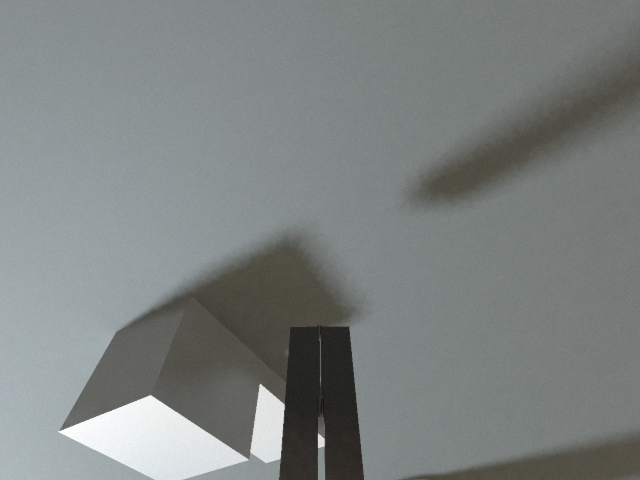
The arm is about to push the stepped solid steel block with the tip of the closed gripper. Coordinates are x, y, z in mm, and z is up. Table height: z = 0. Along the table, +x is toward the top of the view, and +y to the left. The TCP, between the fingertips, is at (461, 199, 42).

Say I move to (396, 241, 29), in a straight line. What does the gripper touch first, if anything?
The stepped solid steel block
